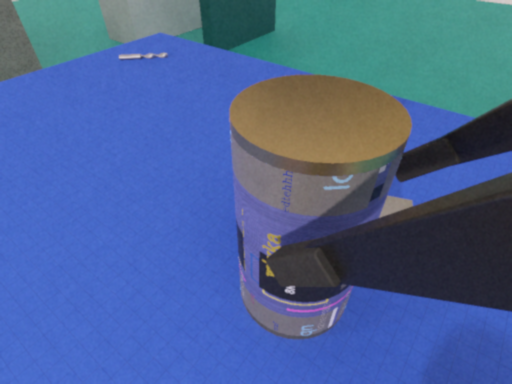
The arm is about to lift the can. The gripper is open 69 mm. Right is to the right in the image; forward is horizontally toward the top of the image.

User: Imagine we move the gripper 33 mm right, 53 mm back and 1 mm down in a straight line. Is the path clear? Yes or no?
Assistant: Yes
